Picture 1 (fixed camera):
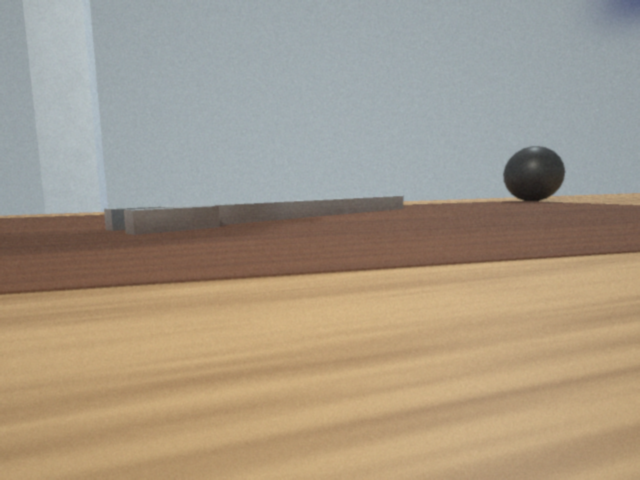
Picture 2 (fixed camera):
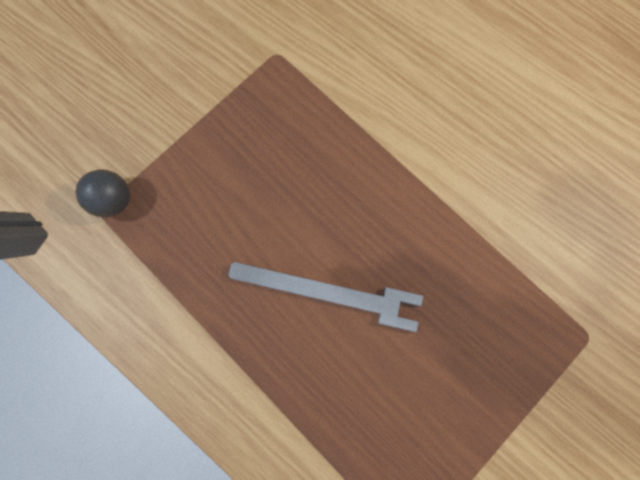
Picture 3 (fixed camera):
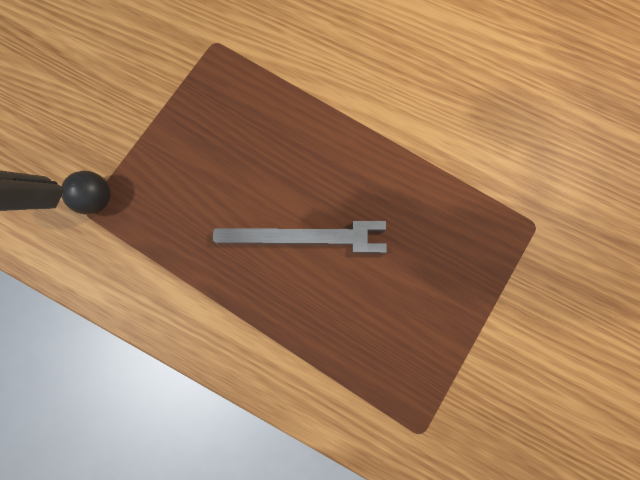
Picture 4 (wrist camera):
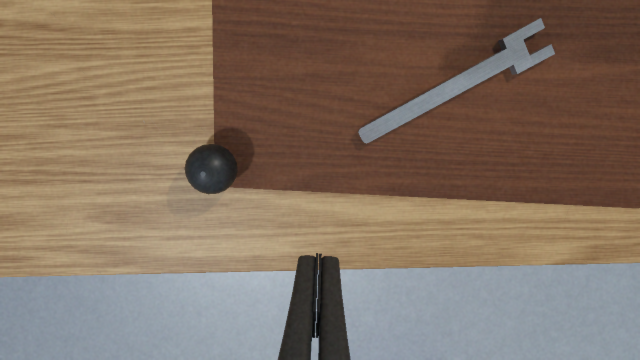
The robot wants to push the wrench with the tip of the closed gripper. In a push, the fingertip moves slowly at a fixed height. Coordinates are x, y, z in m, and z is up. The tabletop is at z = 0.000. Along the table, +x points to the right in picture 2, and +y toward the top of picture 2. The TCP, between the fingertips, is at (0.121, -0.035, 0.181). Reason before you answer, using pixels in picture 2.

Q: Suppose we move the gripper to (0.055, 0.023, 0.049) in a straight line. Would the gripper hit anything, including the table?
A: Path of the gripper's tip: (34, 233) to (79, 196)
Height above the table: 0.181 m to 0.049 m
Nothing is in the way.
Answer: No
